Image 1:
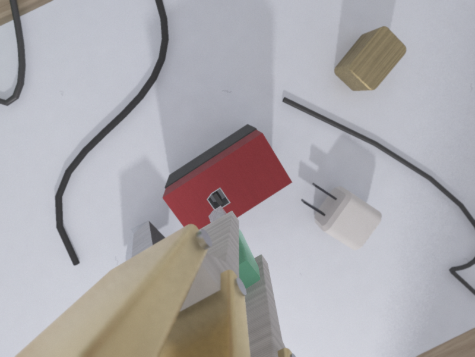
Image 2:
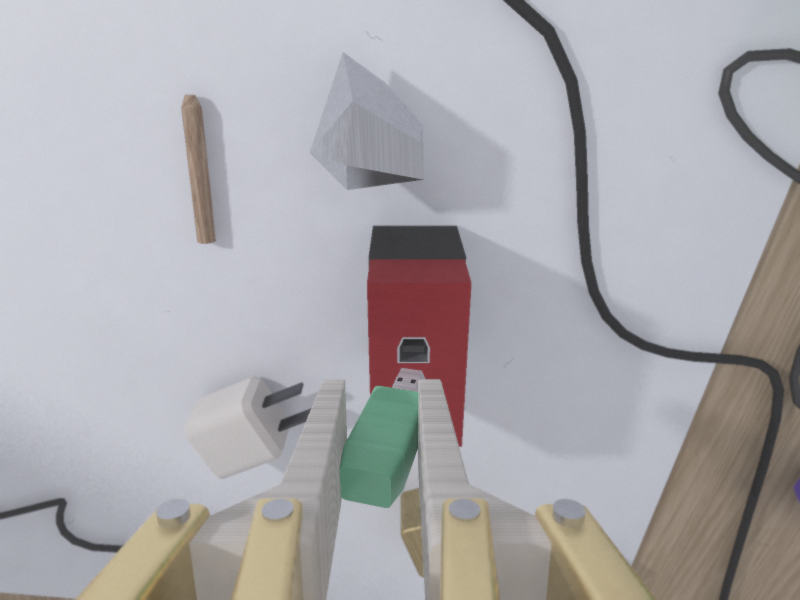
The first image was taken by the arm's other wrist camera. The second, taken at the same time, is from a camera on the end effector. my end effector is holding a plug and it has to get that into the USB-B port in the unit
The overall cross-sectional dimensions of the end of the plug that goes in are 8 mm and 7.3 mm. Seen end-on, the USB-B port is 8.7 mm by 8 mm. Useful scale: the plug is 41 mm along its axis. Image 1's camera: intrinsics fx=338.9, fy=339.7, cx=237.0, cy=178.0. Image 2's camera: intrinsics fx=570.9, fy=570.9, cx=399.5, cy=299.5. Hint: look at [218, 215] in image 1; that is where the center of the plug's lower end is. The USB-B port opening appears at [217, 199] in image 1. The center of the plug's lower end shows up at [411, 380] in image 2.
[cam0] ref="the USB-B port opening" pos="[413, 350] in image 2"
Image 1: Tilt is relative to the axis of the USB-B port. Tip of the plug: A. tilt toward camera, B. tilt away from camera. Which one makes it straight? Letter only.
B
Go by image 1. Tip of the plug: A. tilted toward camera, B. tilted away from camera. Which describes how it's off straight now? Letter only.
A
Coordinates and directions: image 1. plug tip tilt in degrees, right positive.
-6
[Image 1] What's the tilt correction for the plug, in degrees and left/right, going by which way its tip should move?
6° right
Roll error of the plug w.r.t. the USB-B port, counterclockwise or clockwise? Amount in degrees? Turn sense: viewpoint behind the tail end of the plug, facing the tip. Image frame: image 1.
0°
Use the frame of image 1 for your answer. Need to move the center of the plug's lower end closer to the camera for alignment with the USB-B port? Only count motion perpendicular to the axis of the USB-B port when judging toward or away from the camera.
Yes
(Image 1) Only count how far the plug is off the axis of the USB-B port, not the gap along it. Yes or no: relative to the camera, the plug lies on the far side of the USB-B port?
Yes
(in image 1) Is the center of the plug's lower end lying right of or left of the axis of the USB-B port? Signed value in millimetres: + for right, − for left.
-1.2
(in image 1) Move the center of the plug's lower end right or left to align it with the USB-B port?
Right
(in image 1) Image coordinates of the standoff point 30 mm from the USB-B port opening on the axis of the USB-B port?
[222, 220]
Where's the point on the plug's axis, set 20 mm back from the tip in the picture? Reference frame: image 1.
[228, 241]
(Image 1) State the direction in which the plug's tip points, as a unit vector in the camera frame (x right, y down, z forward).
[-0.26, -0.42, 0.87]
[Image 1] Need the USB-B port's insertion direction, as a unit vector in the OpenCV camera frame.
[-0.12, -0.23, 0.97]
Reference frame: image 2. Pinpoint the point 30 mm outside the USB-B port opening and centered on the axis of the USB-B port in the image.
[416, 409]
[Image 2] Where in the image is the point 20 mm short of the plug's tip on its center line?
[391, 425]
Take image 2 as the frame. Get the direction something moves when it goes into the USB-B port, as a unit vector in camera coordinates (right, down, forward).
[0.00, -0.42, 0.91]
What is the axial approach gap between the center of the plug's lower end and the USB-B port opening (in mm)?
19.0
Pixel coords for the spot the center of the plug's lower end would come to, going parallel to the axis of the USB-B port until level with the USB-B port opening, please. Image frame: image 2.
[410, 345]
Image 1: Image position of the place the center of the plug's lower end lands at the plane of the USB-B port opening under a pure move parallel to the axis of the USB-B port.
[216, 203]
